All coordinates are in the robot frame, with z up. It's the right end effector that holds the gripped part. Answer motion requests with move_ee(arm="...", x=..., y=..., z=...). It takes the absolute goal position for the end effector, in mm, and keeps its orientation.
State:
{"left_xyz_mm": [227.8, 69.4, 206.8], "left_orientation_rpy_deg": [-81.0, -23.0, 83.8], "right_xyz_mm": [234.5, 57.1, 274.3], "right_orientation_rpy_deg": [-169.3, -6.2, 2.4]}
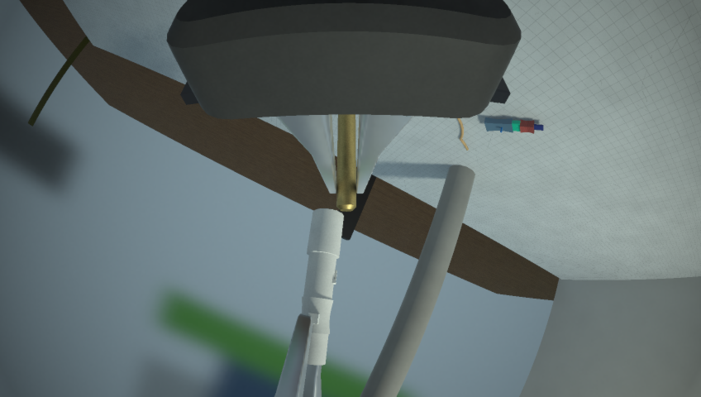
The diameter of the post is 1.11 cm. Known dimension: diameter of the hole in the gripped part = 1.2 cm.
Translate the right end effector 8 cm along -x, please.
move_ee(arm="right", x=154.5, y=57.1, z=274.3)
